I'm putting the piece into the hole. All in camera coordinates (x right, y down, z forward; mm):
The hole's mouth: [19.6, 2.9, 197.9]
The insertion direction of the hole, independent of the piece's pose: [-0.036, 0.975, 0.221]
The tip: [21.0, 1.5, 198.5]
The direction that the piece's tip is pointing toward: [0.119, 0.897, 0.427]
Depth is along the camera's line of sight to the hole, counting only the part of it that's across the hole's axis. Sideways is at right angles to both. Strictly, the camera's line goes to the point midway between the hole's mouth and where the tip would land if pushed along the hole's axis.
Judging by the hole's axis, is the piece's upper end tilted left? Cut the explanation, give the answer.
yes
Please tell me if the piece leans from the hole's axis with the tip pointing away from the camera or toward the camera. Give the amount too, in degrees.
away, 14°
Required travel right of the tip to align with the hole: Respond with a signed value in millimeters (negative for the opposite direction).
-1.3
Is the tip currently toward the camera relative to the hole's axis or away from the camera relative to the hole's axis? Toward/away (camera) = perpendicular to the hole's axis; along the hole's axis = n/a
away
